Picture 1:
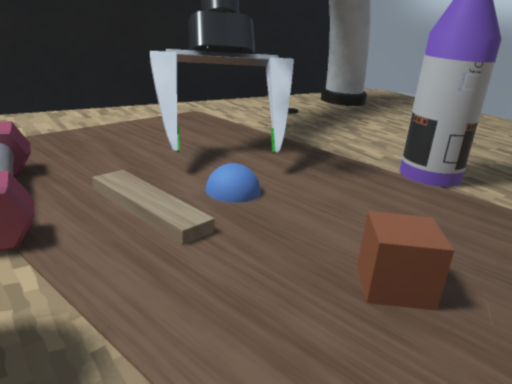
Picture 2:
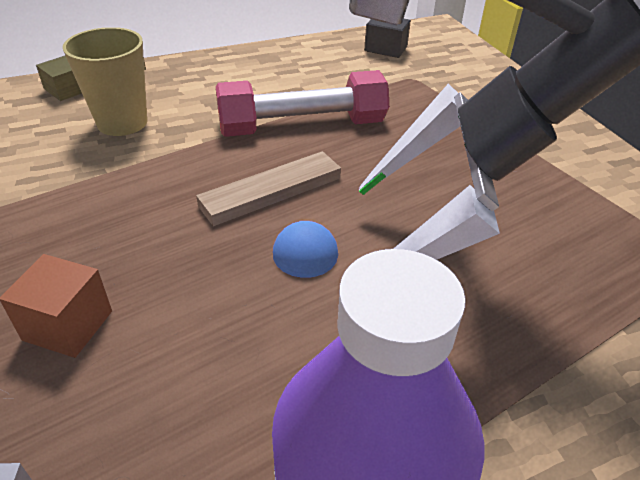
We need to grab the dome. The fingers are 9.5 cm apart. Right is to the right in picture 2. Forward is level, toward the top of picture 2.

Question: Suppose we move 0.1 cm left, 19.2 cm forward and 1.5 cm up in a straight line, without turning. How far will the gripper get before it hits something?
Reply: About 13.7 cm
